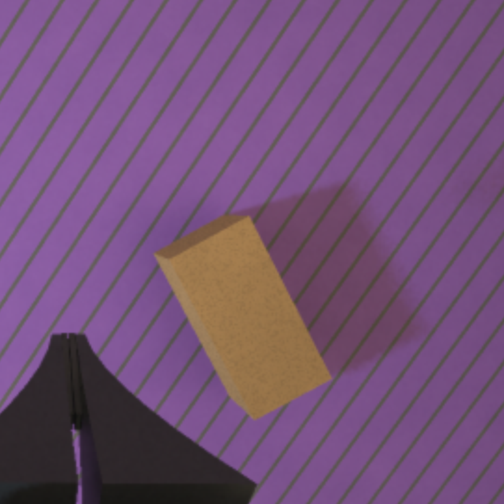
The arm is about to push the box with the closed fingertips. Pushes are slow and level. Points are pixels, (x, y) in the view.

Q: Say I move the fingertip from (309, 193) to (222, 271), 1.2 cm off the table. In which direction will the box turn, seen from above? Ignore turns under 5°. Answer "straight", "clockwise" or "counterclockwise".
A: counterclockwise
